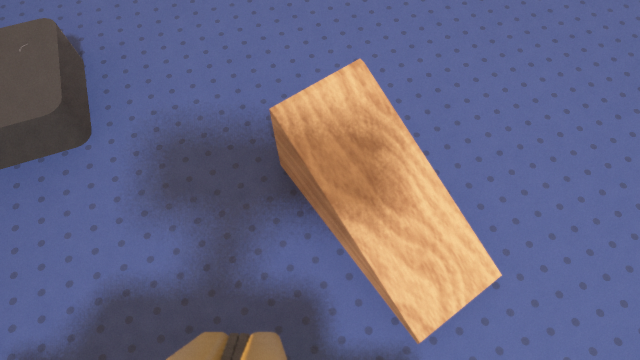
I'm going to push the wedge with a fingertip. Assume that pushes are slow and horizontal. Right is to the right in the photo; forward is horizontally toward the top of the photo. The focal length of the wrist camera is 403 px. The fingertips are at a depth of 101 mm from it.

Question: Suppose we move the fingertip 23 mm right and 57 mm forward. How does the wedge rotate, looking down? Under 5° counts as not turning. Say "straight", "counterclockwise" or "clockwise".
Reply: clockwise

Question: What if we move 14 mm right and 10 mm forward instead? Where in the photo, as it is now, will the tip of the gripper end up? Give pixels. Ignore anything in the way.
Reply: (297, 302)

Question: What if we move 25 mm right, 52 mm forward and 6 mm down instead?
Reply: (337, 170)
